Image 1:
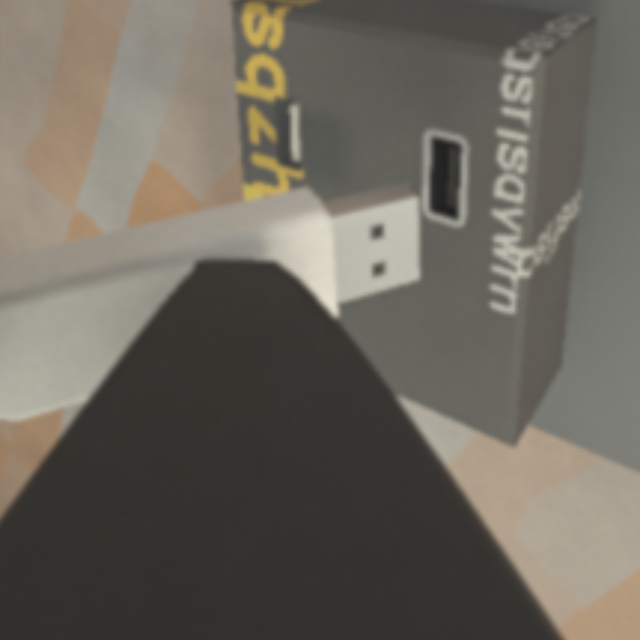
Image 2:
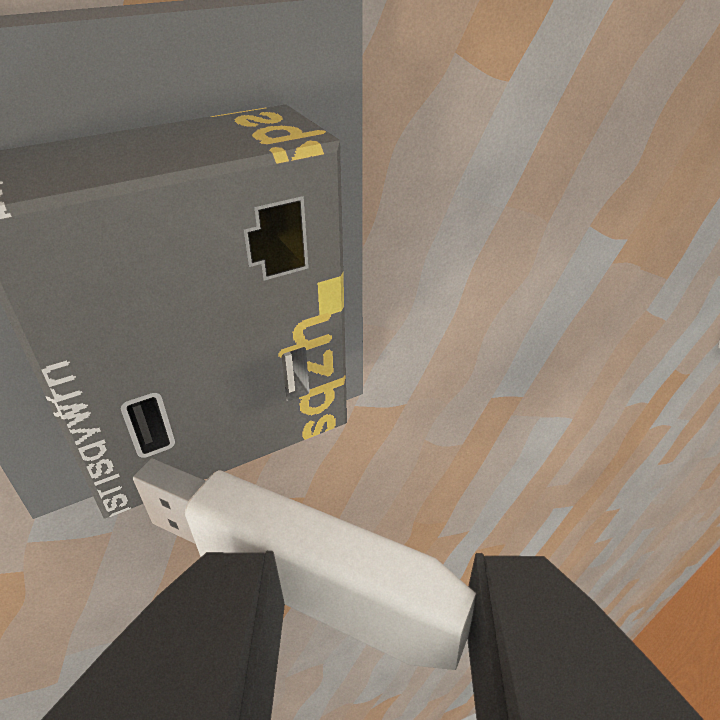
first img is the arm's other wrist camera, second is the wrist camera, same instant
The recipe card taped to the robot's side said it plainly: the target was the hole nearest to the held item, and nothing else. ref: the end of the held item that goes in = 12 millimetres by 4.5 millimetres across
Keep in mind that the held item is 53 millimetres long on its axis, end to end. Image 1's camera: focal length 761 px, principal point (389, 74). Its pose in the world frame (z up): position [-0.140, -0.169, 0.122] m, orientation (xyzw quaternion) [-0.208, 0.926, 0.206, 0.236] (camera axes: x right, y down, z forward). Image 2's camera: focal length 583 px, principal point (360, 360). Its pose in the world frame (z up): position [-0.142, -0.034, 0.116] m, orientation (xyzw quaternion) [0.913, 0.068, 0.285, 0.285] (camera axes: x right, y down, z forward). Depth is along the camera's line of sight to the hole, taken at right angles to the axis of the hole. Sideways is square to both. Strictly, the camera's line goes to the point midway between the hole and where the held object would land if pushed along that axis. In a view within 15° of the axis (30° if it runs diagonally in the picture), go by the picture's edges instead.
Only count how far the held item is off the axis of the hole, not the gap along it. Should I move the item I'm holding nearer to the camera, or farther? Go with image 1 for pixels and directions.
I should move it farther.

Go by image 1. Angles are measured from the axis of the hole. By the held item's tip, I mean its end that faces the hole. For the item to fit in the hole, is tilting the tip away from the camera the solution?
Yes

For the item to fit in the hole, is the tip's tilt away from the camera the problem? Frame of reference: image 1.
No

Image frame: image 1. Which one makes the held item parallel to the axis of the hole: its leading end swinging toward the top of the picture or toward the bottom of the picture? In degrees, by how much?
up, 24.3 degrees

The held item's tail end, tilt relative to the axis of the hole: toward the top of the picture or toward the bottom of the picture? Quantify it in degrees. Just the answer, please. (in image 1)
up, 24.3 degrees

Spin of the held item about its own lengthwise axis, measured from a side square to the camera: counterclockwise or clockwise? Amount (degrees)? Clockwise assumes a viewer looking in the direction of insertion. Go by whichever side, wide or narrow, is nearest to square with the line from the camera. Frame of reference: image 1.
clockwise, 34.2 degrees

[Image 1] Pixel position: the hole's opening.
(445, 178)

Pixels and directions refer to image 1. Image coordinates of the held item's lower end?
(412, 230)

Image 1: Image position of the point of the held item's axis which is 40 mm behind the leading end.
(78, 320)

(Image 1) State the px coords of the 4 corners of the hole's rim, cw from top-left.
(430, 134), (462, 142), (459, 221), (428, 212)

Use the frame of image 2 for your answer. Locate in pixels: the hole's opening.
(149, 426)

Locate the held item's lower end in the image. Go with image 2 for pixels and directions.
(151, 491)

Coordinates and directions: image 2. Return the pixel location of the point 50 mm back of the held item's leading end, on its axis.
(443, 622)

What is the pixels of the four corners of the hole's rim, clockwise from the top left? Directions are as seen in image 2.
(125, 405), (155, 395), (170, 444), (143, 454)

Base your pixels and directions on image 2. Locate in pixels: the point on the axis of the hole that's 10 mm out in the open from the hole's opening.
(163, 463)

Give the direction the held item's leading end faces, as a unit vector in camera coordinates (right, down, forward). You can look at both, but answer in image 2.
[-0.89, -0.26, 0.37]

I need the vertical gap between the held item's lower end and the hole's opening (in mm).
15 mm

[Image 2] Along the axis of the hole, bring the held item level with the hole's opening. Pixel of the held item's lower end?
(131, 432)

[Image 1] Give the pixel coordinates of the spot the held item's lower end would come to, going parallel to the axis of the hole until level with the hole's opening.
(464, 183)

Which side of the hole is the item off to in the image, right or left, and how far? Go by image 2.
Left, 3 mm

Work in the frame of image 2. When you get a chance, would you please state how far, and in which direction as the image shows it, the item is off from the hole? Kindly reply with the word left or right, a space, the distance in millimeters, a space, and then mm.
left 3 mm
